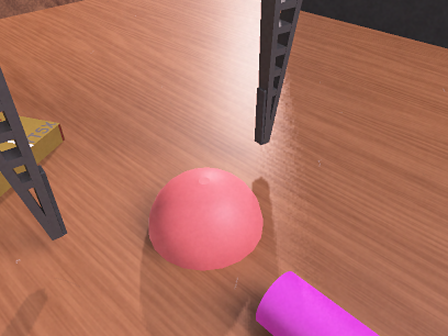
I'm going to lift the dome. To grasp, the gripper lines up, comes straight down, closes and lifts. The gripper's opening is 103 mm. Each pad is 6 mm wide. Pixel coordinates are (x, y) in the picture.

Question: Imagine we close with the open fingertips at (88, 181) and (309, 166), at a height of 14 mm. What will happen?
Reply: It slips out as the fingers close.
